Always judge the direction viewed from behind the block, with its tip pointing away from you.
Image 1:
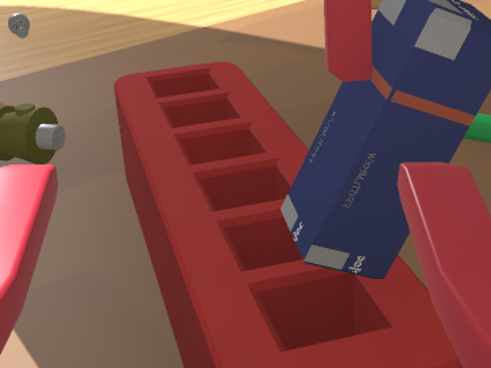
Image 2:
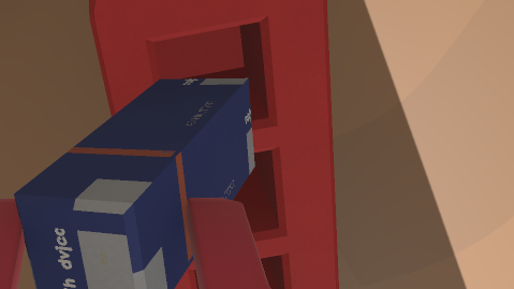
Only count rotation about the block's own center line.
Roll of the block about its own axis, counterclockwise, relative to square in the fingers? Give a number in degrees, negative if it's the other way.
10
